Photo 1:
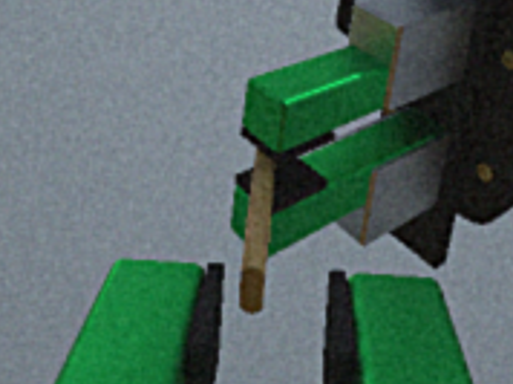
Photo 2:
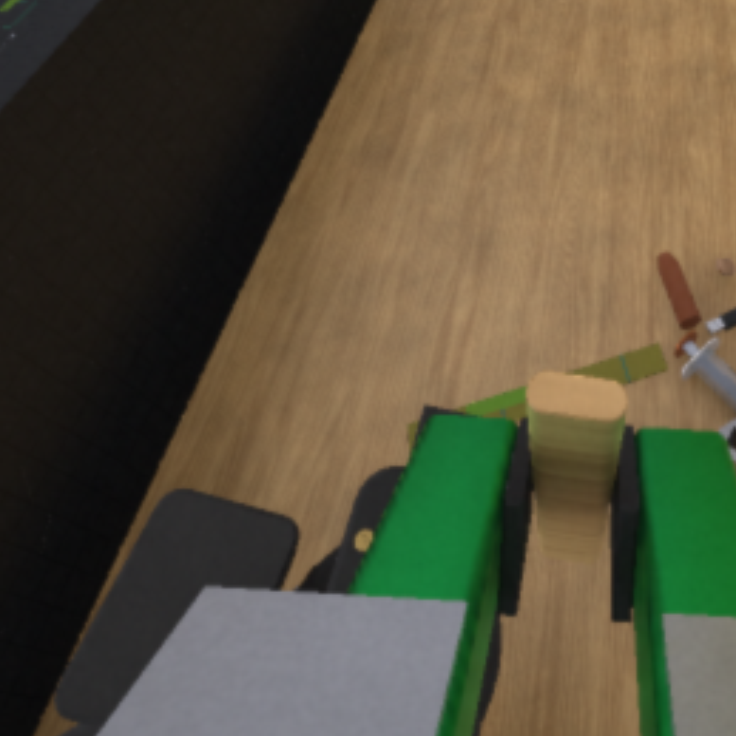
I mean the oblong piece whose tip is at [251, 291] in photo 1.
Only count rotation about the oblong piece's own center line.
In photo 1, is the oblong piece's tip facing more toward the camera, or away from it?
toward
